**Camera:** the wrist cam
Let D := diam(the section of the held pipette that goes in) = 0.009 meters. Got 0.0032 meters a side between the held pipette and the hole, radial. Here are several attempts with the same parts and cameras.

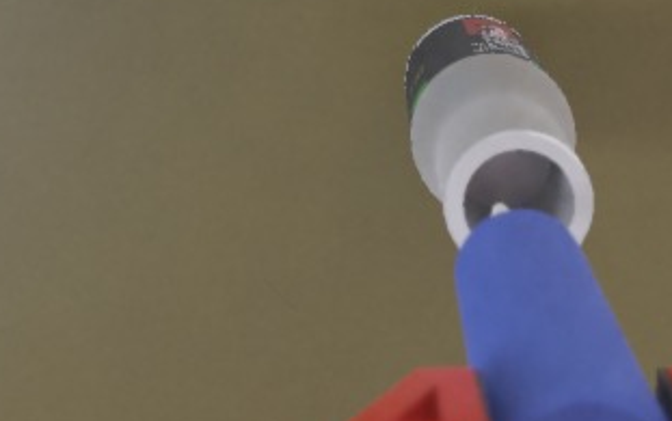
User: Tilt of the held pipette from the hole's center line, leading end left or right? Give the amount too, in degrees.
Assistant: 0 deg
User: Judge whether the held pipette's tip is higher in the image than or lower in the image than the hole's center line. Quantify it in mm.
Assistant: lower, 0.4 mm
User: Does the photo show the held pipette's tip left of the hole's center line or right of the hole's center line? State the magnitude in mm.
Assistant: left, 2.7 mm
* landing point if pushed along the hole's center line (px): (498, 207)

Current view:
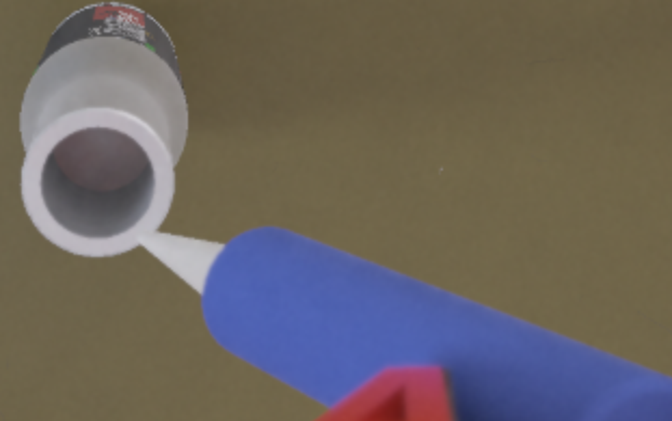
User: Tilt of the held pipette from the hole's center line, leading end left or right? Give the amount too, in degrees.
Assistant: left, 20 deg
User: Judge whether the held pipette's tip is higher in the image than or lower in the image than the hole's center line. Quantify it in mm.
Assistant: lower, 5.4 mm
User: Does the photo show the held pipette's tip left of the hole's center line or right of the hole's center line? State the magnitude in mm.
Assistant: right, 5.9 mm
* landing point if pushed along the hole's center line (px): (142, 220)

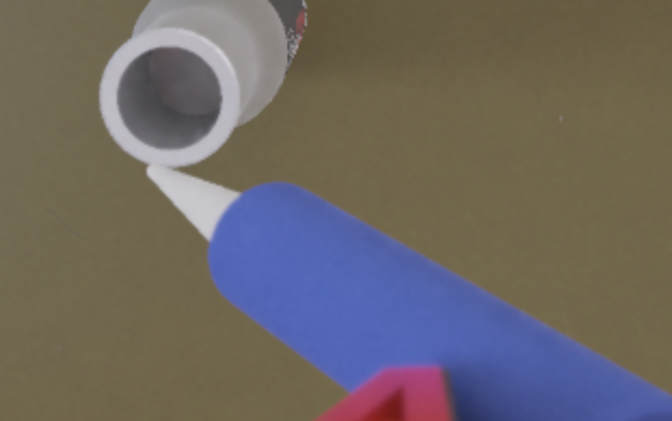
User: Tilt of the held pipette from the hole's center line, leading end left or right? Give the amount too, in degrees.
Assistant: left, 27 deg
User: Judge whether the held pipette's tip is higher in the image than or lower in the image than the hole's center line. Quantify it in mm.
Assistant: lower, 5.5 mm
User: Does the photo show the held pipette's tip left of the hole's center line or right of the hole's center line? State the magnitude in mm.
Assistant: right, 1.3 mm
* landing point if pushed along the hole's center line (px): (179, 135)

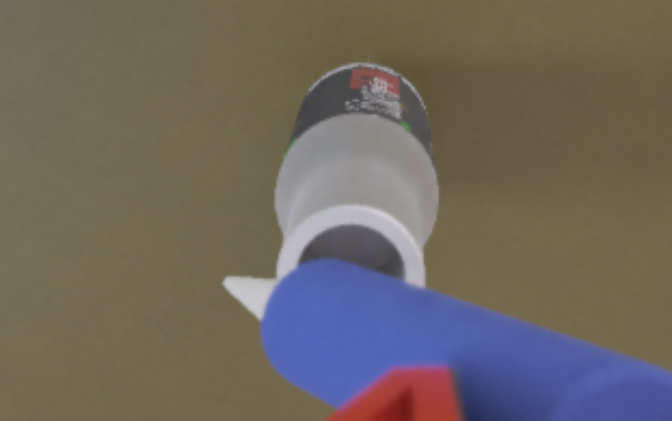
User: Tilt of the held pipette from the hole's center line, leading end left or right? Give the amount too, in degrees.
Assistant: left, 21 deg
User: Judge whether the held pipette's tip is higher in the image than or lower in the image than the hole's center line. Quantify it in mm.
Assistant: higher, 1.3 mm
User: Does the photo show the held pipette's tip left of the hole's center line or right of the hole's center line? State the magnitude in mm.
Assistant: left, 15.8 mm
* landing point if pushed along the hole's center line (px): (235, 269)

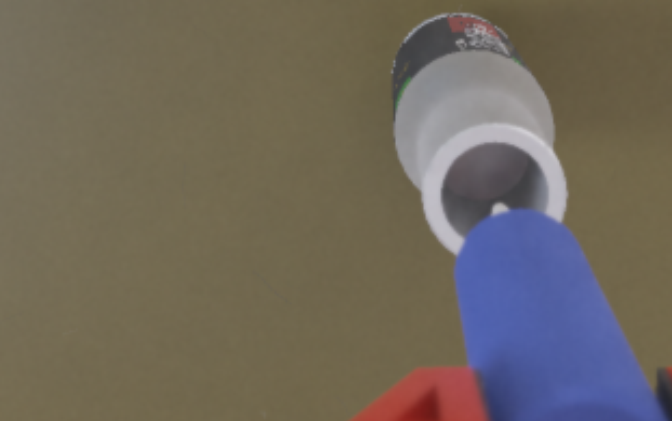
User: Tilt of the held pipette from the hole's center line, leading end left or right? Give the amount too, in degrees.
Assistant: 0 deg
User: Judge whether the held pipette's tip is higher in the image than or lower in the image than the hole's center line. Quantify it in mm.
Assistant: 0.0 mm
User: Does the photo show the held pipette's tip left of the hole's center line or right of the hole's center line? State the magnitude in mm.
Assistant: 0.0 mm
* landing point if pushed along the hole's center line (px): (494, 195)

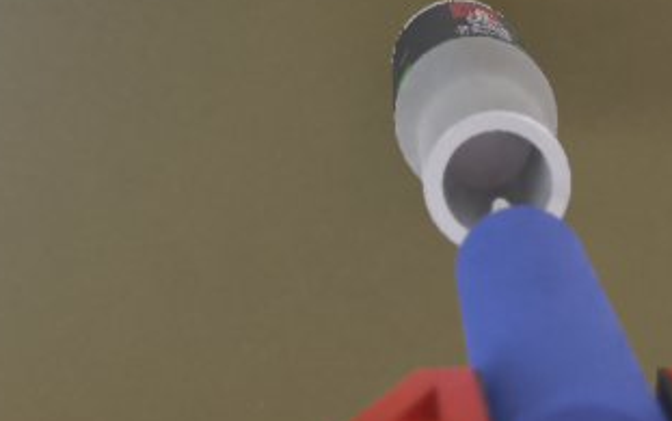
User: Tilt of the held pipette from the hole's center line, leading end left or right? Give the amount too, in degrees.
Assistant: 0 deg
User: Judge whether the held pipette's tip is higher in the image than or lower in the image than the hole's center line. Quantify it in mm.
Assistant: lower, 1.7 mm
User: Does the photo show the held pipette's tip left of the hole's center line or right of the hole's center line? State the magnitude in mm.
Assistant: 0.0 mm
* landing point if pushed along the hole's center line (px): (497, 196)

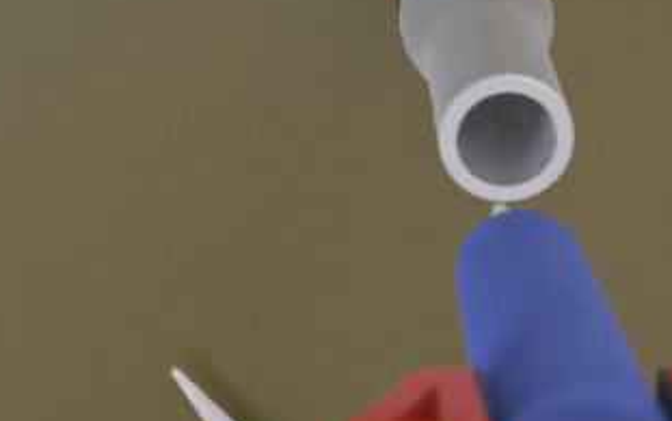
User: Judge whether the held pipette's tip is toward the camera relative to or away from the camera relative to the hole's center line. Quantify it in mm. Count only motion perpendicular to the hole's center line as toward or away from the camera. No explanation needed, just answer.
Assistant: toward, 1.7 mm
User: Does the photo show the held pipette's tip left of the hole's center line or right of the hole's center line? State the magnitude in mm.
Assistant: left, 3.3 mm
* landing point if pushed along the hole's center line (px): (482, 134)

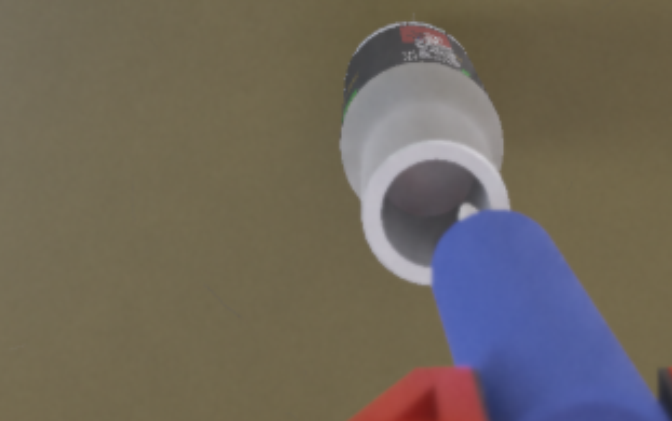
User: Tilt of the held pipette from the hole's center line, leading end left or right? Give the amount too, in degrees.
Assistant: left, 2 deg
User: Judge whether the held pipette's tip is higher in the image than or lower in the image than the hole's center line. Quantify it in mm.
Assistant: higher, 1.3 mm
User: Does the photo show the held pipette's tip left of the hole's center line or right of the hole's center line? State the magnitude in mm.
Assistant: right, 4.0 mm
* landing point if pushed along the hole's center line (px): (464, 204)
